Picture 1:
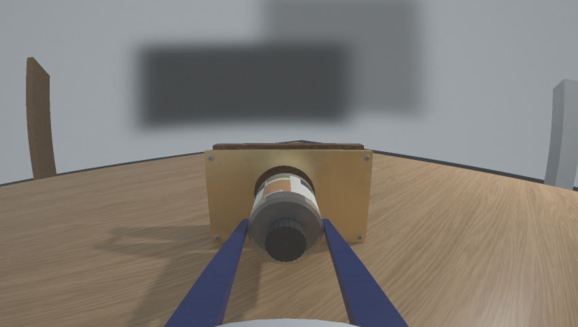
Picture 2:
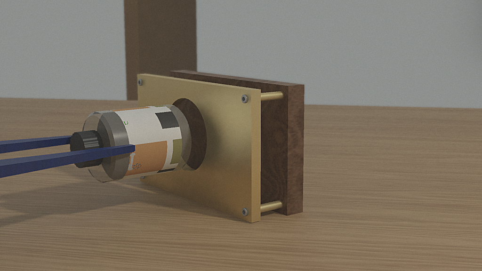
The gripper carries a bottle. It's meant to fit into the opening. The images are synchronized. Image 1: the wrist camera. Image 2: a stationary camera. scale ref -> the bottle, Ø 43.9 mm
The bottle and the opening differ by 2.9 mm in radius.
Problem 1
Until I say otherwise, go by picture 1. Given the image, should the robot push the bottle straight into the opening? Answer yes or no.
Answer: Yes. It's lined up and straight, so slide it straight in.
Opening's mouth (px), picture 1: x=284, y=195
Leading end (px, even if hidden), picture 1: x=285, y=200
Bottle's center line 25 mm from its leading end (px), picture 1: x=285, y=212
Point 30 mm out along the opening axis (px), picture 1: x=283, y=209
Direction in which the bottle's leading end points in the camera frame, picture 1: [-0.01, -0.22, 0.98]
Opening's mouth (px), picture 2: x=185, y=134
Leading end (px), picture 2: x=174, y=137
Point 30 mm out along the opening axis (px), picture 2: x=146, y=140
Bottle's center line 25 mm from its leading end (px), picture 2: x=141, y=141
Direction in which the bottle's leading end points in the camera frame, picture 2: [0.79, -0.11, 0.60]
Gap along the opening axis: 9.3 mm
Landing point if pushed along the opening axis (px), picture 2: x=186, y=135
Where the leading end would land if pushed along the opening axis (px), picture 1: x=285, y=196
